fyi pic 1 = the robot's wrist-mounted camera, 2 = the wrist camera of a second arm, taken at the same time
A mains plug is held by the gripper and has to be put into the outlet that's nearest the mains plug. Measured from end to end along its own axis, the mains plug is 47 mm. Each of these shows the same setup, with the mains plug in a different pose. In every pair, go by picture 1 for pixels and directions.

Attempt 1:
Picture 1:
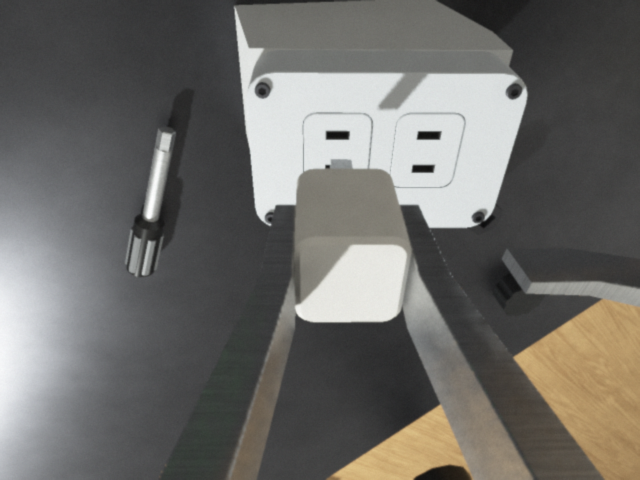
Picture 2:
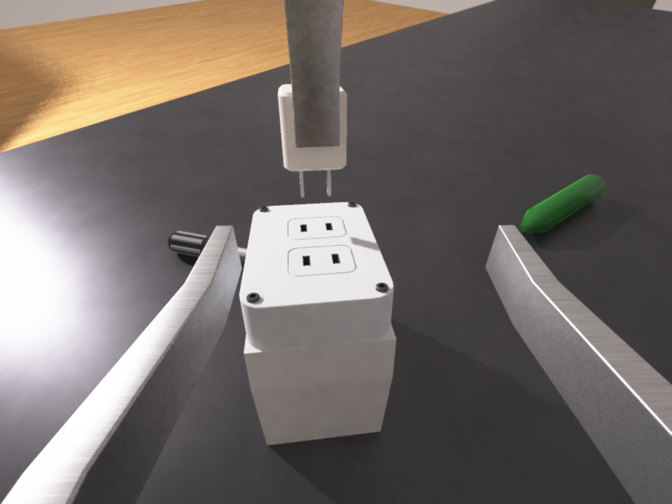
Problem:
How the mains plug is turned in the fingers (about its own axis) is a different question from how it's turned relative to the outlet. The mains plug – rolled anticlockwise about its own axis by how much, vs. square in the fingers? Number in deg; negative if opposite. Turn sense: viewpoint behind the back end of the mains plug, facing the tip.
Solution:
0

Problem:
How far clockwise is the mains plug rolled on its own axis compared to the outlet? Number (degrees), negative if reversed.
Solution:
0

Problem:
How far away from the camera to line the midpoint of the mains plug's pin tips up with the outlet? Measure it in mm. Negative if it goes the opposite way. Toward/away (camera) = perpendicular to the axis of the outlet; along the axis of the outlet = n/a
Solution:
0

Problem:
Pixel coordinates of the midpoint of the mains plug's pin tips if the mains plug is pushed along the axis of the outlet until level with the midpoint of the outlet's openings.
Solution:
[337, 151]

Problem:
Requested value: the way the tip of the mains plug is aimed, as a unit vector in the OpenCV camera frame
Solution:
[-0.02, -0.63, 0.78]

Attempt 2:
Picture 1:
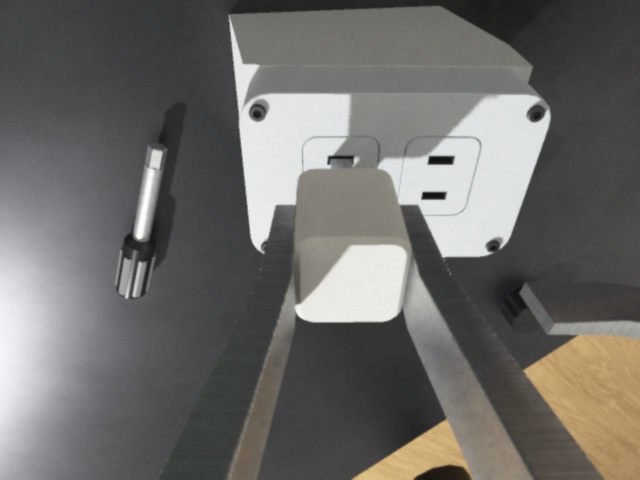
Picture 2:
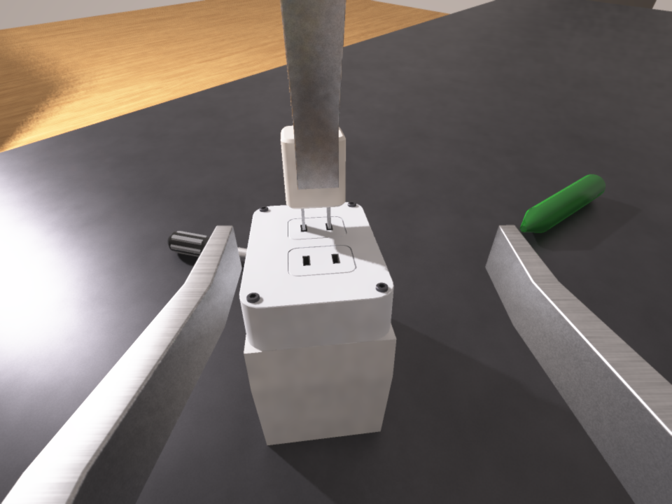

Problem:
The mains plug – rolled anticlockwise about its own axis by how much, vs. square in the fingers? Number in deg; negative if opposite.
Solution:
0

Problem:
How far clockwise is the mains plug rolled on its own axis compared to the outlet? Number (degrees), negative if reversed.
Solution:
0

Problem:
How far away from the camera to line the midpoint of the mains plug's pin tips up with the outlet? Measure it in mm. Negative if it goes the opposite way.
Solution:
0

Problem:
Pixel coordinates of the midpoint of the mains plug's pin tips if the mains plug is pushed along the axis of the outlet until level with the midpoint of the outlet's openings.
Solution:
[339, 178]

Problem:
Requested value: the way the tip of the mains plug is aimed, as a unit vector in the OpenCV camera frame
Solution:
[-0.02, -0.63, 0.78]

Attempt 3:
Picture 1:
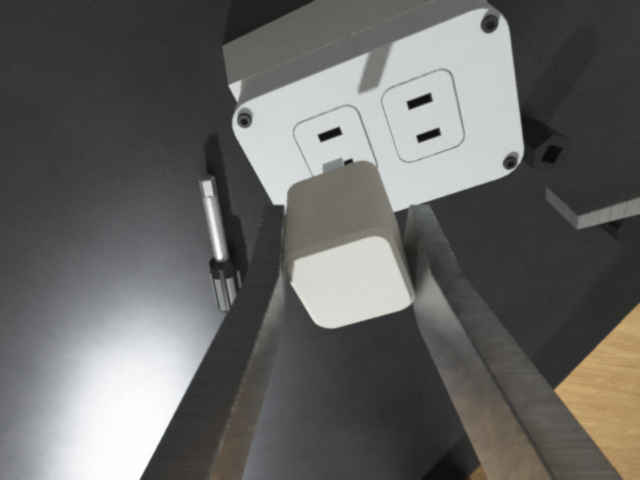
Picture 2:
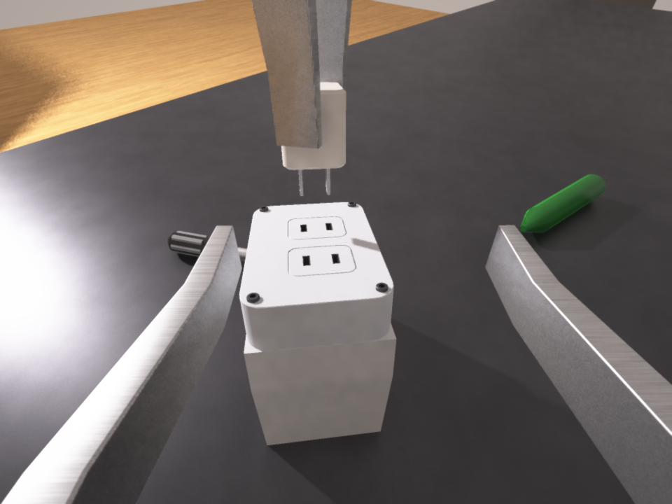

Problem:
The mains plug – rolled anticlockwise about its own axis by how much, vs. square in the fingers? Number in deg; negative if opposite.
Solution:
22

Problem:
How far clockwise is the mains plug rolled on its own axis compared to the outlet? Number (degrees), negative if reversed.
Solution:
0

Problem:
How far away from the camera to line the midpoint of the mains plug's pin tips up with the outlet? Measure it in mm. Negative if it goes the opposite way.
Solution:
0

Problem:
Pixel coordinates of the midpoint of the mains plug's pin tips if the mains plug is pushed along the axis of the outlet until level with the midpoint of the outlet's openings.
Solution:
[337, 150]

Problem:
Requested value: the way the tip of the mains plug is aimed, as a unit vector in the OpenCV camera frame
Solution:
[-0.02, -0.63, 0.78]

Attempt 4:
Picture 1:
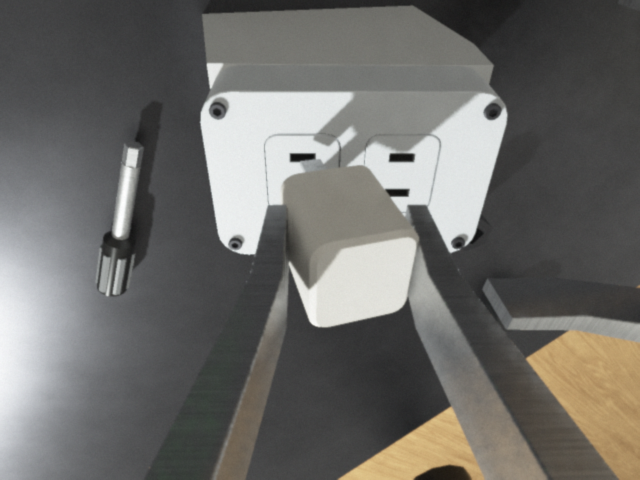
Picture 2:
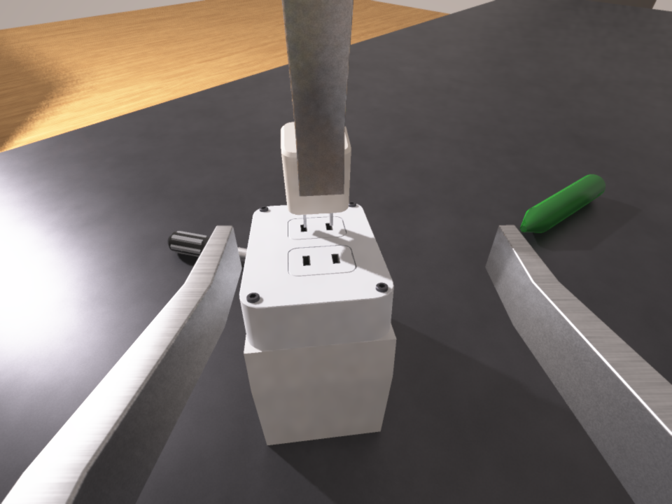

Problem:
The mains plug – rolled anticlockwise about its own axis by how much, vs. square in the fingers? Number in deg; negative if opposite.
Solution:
-1

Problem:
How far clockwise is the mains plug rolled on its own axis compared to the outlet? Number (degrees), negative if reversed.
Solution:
0

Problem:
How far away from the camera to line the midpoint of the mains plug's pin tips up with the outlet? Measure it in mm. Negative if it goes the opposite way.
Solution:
1

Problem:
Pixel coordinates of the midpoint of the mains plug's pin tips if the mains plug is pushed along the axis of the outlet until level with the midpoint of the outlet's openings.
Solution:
[309, 173]

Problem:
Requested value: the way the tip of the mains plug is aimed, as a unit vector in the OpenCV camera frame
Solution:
[-0.29, -0.61, 0.74]

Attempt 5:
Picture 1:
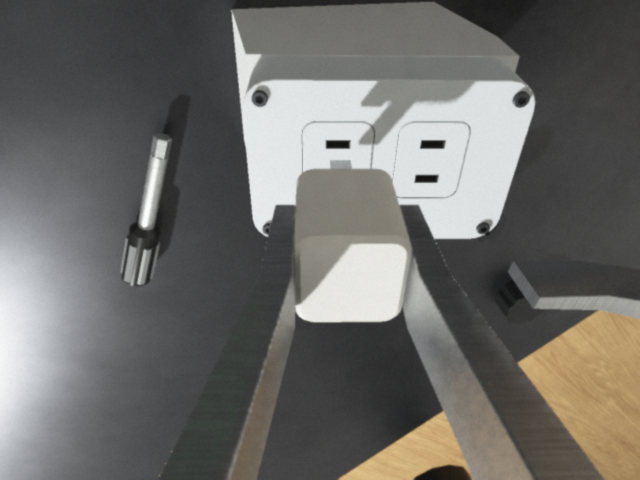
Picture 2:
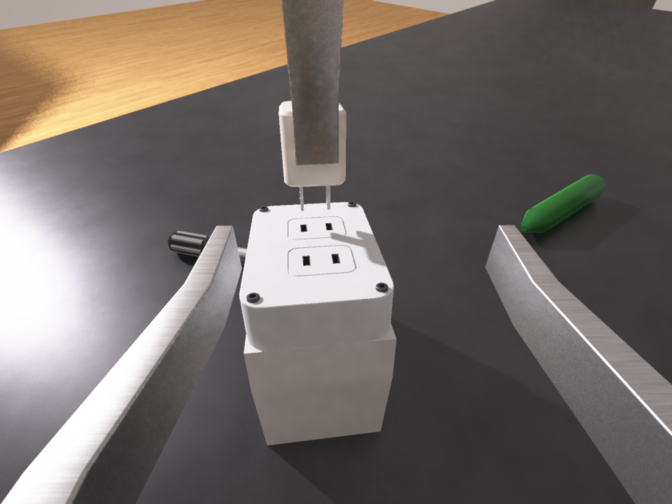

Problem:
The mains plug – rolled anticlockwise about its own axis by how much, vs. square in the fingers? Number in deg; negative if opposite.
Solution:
0

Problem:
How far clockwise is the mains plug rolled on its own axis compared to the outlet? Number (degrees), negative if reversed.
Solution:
0

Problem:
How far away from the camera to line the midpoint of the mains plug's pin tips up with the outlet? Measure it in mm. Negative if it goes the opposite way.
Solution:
0

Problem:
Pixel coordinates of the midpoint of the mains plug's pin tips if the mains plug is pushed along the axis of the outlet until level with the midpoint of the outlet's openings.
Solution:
[337, 162]

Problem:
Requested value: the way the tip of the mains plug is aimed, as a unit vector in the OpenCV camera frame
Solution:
[-0.03, -0.62, 0.78]

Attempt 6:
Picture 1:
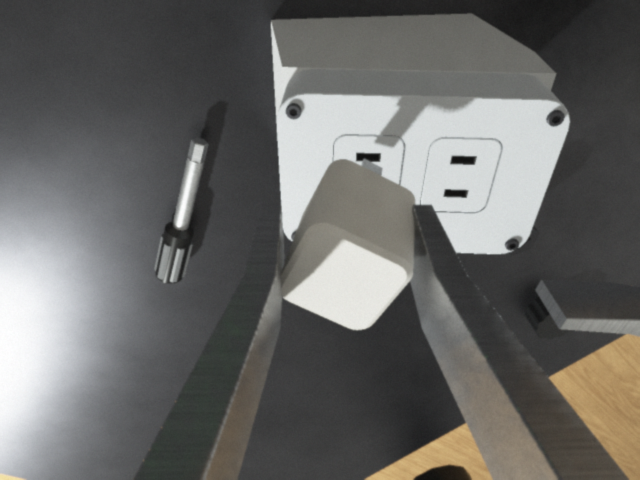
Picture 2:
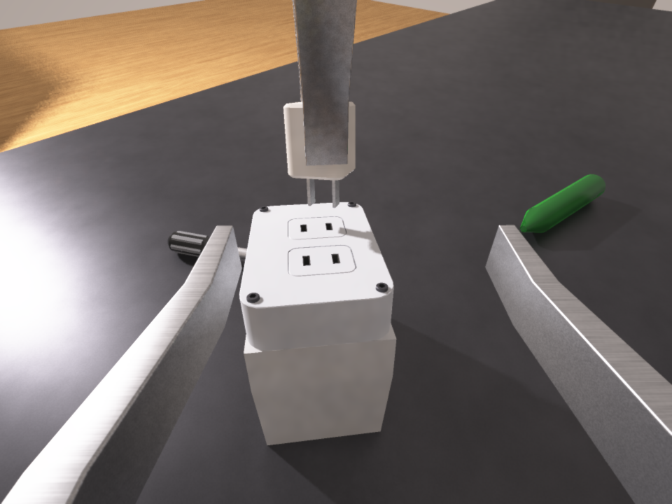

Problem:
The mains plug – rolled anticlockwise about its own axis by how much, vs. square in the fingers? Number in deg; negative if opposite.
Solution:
-23

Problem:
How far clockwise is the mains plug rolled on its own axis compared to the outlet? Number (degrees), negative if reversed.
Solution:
24

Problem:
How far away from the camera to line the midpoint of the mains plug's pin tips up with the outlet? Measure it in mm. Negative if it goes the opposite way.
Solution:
4

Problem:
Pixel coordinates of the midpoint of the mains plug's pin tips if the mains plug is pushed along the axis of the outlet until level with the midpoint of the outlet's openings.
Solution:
[362, 163]

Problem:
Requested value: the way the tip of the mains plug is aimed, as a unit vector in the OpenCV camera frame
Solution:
[0.18, -0.61, 0.77]
